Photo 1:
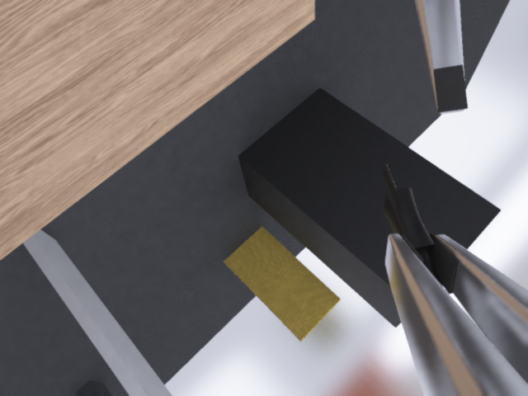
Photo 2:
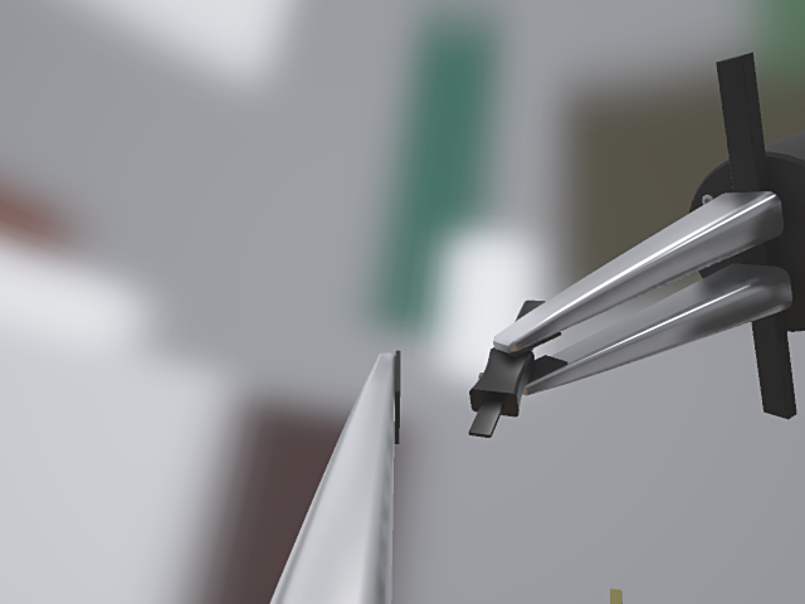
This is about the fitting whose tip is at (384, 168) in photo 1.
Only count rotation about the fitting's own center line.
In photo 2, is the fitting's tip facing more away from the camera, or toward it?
Toward
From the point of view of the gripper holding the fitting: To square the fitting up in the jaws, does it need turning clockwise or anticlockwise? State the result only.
Clockwise
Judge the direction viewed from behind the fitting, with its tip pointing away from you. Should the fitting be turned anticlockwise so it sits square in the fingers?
No
